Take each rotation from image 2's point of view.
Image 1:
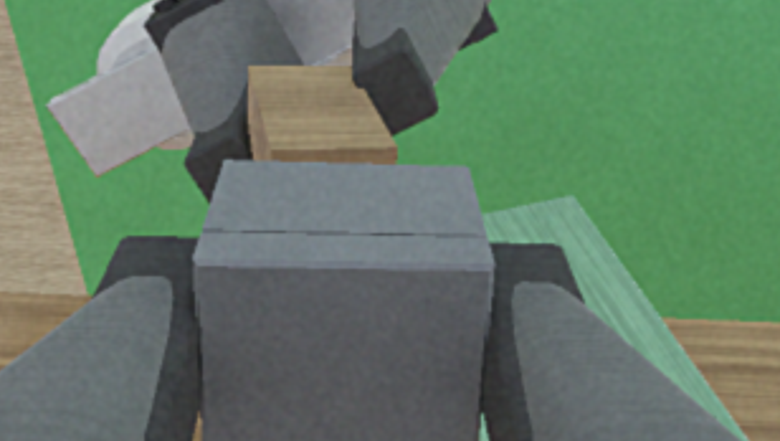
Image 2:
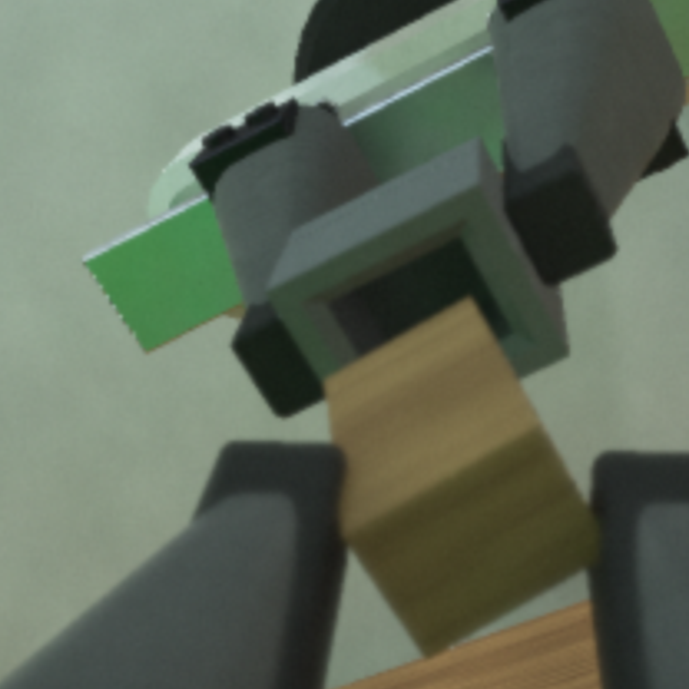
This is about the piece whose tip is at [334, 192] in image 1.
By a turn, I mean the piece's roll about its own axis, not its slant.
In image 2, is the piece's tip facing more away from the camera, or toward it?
away

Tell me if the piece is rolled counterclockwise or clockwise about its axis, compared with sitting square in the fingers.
counterclockwise

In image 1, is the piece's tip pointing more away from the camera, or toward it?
toward

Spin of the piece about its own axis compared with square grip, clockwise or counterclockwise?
counterclockwise
